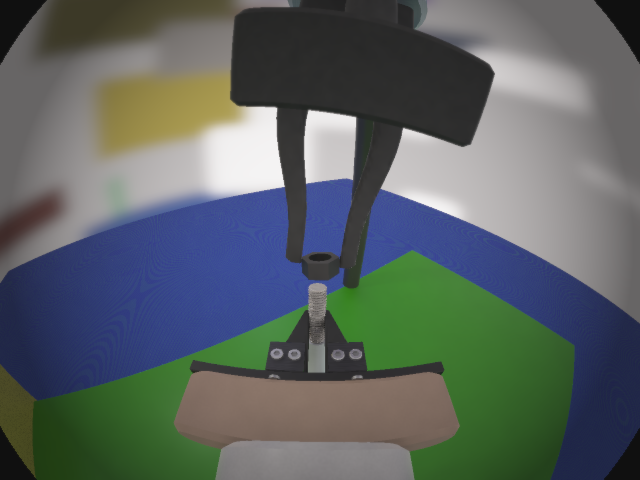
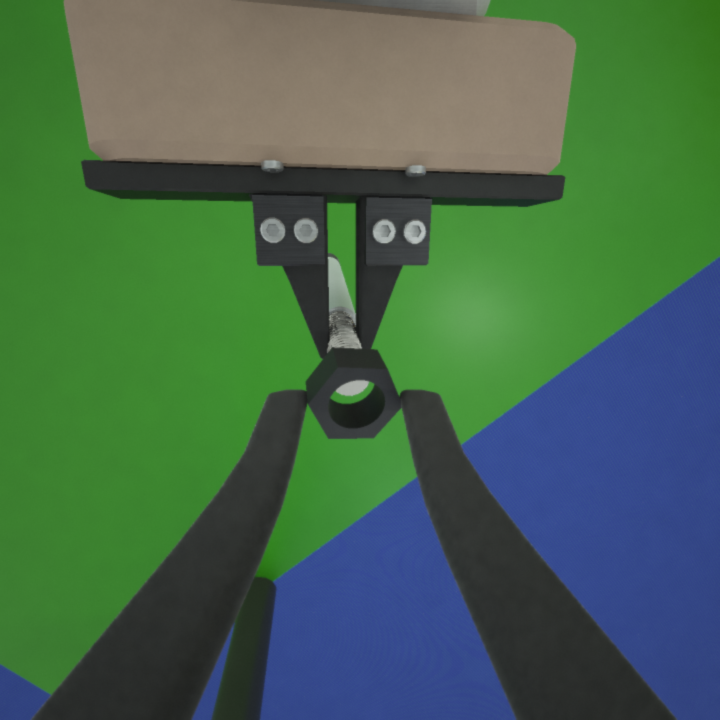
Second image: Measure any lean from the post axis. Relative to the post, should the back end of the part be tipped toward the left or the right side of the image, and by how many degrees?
Toward the left side, 4 degrees

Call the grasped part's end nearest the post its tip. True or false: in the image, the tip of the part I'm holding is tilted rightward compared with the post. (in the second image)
False

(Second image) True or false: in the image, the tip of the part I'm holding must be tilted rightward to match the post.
True

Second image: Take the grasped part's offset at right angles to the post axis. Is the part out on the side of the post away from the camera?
No

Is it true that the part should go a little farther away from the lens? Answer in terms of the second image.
Yes

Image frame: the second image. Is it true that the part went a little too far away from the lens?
No
